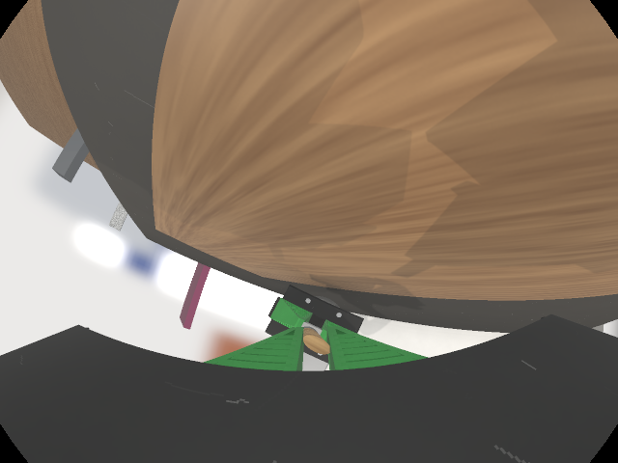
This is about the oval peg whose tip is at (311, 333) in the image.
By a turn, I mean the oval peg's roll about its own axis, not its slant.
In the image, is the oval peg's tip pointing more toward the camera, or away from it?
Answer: away

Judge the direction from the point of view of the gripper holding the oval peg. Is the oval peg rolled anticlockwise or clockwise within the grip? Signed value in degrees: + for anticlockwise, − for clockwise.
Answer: -32

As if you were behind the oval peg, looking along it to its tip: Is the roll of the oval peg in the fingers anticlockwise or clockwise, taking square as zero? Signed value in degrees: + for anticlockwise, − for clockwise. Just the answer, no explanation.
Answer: -32

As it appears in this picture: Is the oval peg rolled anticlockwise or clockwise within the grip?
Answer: clockwise

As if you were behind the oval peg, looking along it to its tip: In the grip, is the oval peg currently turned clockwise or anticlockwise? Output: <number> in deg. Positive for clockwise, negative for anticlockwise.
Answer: 32
